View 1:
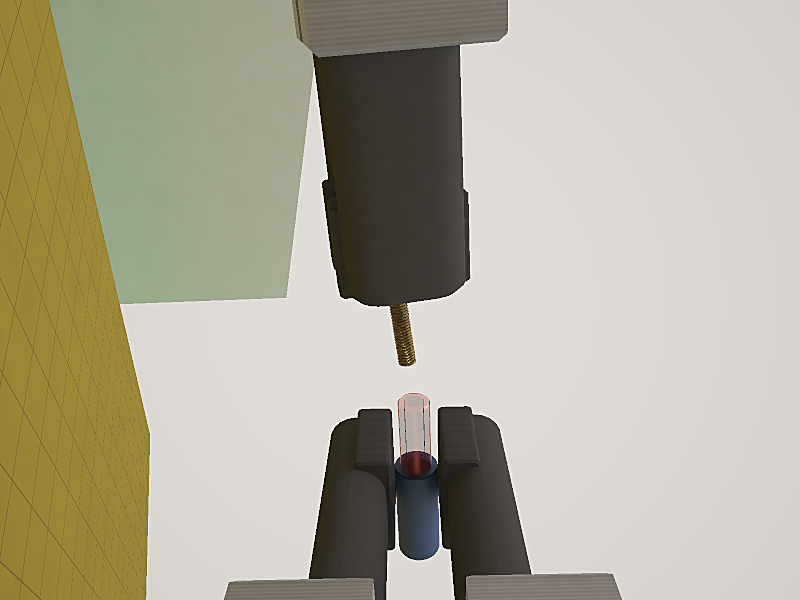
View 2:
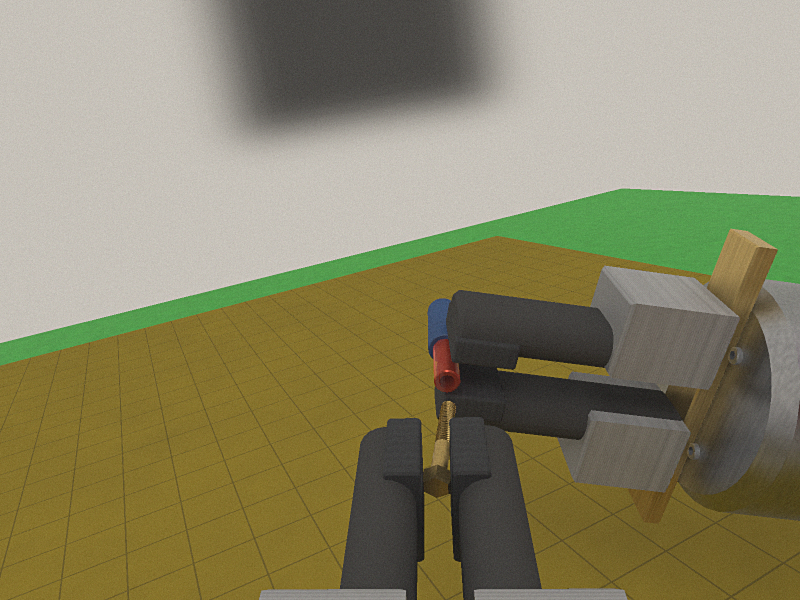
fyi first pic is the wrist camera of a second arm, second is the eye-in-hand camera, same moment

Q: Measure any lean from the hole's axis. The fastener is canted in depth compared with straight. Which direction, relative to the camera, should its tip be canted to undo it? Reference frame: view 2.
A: Away from the camera
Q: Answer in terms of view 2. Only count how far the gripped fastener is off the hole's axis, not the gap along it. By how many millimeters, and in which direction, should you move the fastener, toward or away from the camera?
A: 1 mm toward the camera
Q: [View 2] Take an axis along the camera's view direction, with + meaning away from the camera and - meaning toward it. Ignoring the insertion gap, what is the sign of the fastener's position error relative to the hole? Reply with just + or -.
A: +
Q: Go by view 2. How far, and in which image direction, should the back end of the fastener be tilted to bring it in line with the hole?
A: 8° to the right
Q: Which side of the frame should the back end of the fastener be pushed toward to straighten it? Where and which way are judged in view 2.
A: Right
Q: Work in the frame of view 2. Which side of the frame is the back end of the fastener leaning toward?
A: Left
